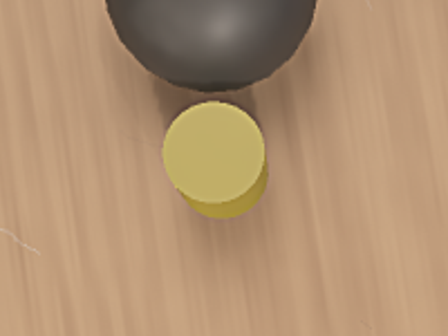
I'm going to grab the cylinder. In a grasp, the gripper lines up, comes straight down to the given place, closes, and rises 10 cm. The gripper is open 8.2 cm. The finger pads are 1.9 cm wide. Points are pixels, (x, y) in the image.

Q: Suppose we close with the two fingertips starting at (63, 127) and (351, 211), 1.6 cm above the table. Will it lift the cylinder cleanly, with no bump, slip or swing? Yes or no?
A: Yes
